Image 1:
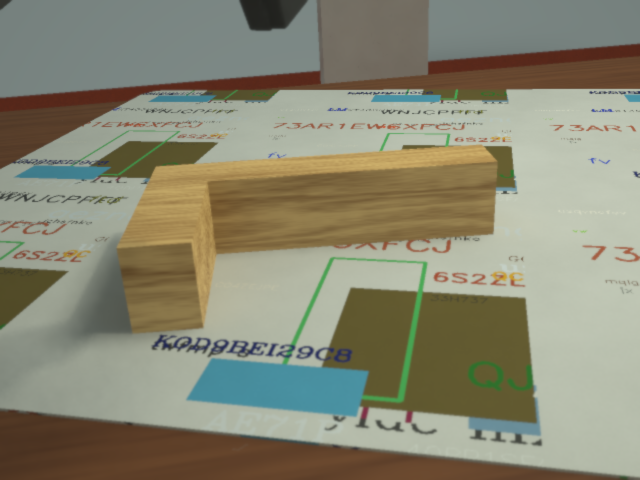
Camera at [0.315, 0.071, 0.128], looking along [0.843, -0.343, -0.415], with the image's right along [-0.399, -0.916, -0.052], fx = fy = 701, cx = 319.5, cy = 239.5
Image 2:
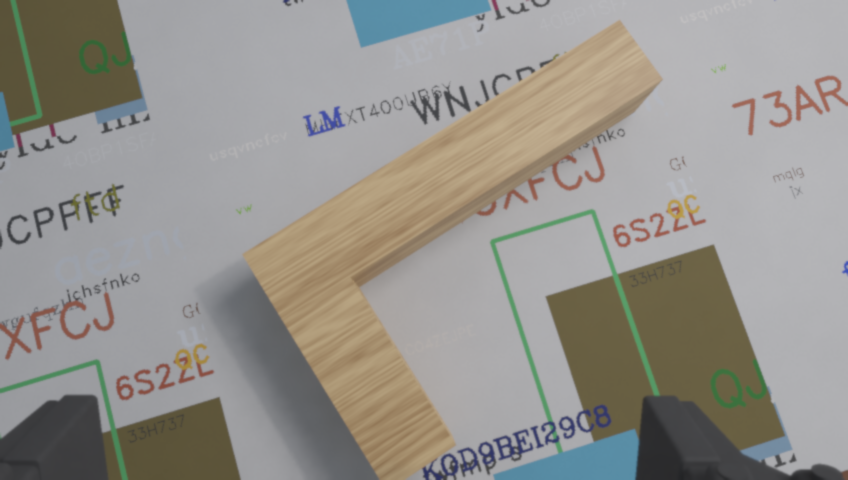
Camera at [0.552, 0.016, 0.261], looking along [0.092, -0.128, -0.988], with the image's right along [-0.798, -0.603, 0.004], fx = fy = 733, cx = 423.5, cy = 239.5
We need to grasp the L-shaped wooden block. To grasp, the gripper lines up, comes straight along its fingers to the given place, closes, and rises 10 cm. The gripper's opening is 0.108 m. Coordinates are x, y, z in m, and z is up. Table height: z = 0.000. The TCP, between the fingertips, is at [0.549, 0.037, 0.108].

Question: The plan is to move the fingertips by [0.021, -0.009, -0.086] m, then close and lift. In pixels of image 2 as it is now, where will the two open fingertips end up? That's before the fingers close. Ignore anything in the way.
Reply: [186, 353] and [521, 353]

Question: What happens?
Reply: It's held firmly, and lifts cleanly.

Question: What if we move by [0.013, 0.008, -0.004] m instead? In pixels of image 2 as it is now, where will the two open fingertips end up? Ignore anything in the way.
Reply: [40, 440] and [557, 440]

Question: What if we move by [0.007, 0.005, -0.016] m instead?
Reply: [98, 438] and [579, 439]

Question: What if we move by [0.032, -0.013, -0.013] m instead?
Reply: [61, 303] and [536, 304]

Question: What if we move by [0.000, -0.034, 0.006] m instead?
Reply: [206, 310] and [742, 311]
